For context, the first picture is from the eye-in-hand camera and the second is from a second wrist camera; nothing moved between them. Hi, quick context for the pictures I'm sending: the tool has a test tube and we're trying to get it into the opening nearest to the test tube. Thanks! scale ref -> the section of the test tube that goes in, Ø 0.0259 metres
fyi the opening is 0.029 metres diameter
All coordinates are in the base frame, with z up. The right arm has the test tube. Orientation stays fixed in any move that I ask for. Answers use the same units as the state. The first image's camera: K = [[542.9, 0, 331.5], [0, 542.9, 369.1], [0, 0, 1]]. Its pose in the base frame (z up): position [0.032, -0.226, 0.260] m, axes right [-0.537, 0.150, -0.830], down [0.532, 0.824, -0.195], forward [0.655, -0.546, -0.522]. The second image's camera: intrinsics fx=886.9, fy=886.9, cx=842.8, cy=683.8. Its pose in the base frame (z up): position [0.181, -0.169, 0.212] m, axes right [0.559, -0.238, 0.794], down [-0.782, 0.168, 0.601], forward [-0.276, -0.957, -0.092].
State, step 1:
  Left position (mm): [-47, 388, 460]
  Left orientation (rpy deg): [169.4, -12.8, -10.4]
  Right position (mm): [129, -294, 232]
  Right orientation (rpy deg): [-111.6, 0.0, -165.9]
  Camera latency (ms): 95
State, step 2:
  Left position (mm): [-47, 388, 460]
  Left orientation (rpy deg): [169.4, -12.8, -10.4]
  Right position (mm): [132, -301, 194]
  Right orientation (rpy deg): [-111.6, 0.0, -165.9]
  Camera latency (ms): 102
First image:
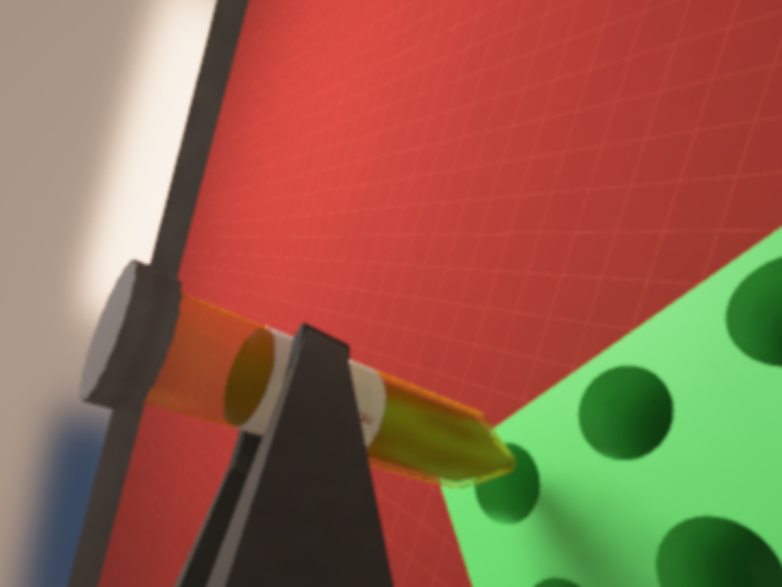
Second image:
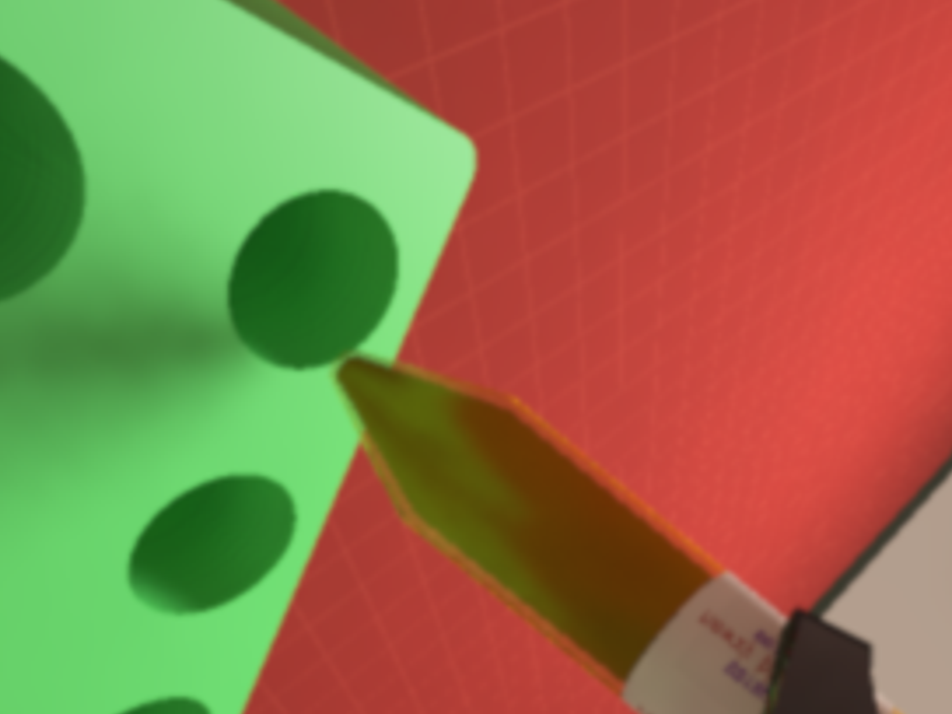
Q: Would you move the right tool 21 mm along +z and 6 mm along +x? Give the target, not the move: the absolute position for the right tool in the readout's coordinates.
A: [138, -301, 215]
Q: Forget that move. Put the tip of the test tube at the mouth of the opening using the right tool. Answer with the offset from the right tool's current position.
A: [9, 3, -8]
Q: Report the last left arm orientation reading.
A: [169.4, -12.8, -10.4]
